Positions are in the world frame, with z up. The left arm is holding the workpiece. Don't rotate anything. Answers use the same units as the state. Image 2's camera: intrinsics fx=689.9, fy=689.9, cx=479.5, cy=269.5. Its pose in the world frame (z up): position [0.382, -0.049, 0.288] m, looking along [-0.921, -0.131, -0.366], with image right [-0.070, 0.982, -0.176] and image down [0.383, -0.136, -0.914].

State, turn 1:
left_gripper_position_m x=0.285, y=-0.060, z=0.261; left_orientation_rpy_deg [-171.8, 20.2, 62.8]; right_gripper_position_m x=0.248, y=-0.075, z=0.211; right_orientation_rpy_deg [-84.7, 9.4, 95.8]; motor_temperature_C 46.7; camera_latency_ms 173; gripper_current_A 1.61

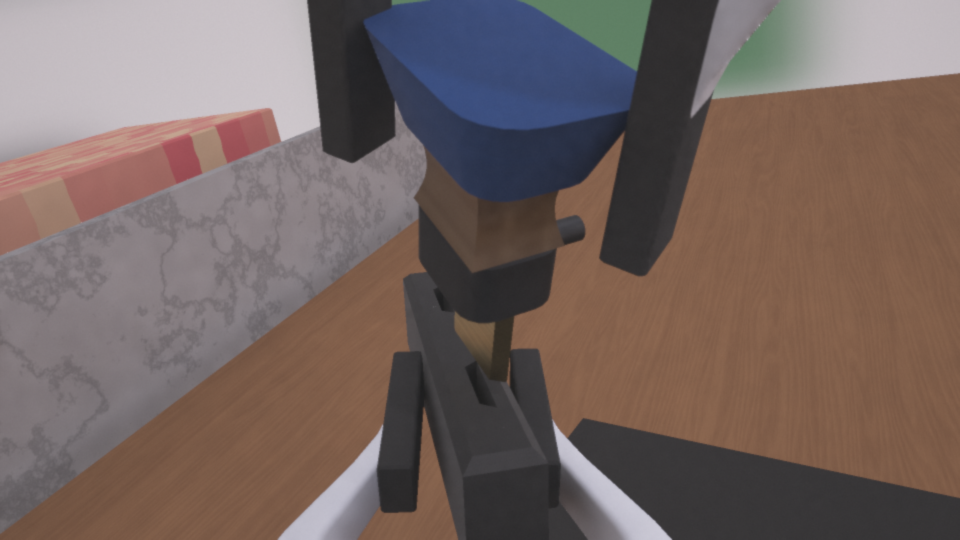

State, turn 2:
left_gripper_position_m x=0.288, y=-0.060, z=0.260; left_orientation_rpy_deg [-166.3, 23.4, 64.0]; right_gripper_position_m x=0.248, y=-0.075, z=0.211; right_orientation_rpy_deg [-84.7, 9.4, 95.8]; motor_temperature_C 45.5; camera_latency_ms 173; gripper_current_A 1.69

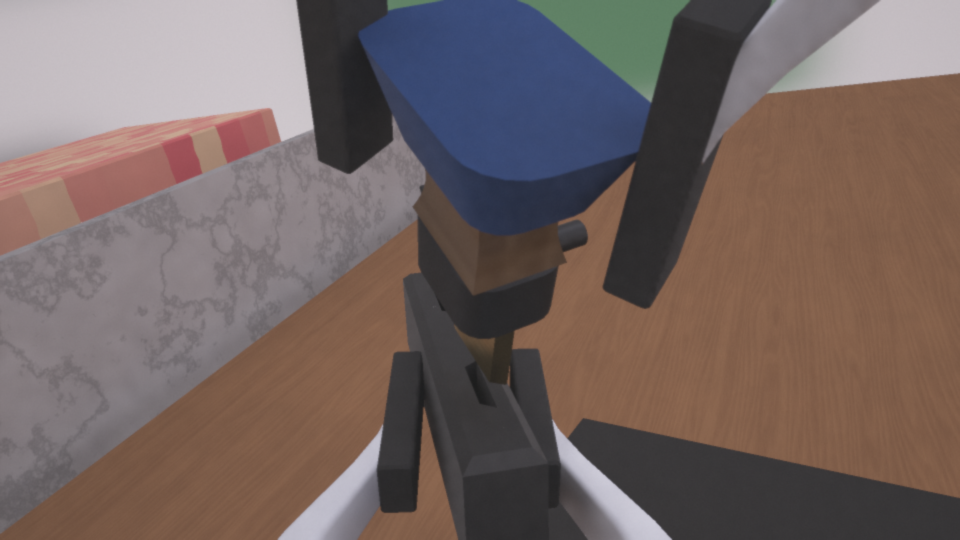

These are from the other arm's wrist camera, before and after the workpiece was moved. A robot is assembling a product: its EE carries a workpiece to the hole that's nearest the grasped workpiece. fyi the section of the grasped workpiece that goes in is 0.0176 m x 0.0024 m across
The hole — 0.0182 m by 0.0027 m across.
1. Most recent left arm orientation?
[-166.3, 23.4, 64.0]
